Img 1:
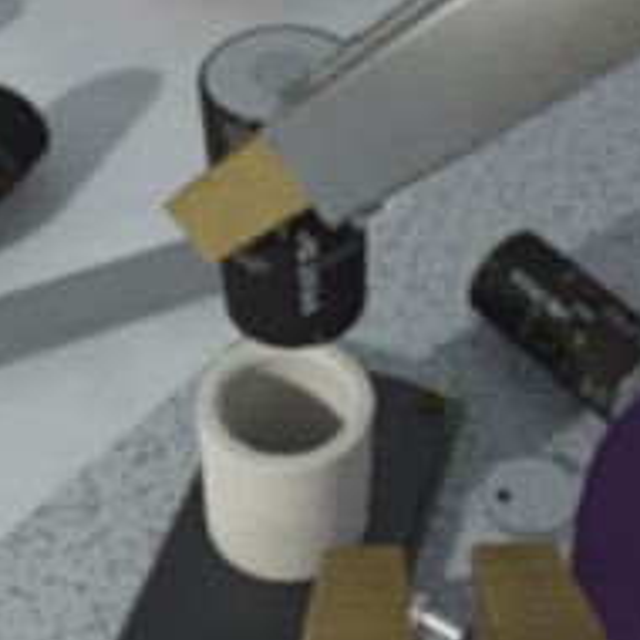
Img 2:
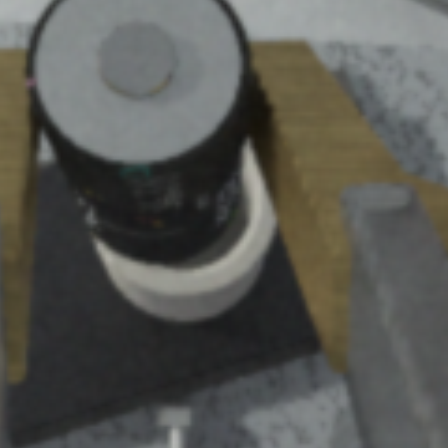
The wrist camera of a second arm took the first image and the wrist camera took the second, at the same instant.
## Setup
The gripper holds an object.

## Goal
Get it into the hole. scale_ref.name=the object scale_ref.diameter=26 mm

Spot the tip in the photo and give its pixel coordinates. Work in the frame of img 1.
(296, 298)
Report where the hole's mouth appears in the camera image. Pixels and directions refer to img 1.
(285, 398)
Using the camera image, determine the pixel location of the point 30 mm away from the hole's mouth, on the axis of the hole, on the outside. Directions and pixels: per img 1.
(283, 297)
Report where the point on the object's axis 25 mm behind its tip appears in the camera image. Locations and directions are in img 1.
(289, 195)
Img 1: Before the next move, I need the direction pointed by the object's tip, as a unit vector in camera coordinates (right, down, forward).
[0.03, 0.66, 0.75]
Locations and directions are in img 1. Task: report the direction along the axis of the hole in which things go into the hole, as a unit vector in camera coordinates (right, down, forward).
[-0.02, 0.65, 0.76]
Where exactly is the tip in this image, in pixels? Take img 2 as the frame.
(156, 178)
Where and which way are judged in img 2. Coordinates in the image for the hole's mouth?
(180, 193)
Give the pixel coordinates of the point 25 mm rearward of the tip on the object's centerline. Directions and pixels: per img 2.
(148, 128)
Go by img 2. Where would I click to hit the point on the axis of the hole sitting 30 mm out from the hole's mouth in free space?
(179, 153)
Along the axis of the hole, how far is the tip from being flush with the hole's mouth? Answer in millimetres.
36.2 mm
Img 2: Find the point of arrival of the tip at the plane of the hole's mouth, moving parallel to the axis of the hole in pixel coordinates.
(161, 223)
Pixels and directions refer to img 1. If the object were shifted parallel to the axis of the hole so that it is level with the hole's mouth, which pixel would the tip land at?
(297, 422)
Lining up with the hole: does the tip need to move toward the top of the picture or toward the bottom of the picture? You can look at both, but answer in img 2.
up
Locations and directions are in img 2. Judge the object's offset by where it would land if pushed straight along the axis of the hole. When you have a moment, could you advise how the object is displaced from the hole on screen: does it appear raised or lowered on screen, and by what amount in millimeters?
Lowered, 5.4 mm
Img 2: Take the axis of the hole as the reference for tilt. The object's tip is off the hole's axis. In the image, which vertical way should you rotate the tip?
Up
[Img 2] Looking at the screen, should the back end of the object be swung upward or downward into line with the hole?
downward
